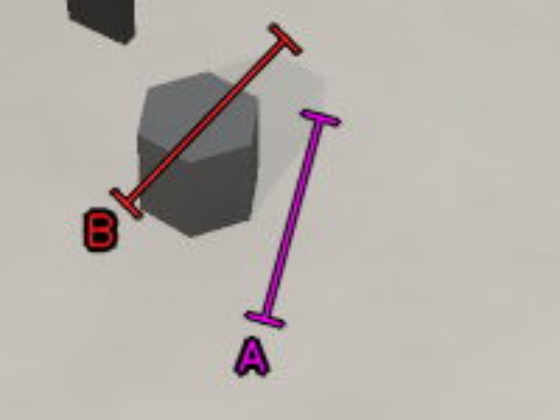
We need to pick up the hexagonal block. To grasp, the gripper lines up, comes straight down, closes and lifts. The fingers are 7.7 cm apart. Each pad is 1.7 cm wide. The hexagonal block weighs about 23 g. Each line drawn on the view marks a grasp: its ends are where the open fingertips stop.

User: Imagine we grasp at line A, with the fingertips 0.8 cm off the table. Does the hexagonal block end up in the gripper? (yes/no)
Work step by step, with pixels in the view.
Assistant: Open fingertips: (264, 319) and (320, 117)
Way in: clear.
Between the pads: nothing. They close 0.4 cm to the side of it.
Answer: no
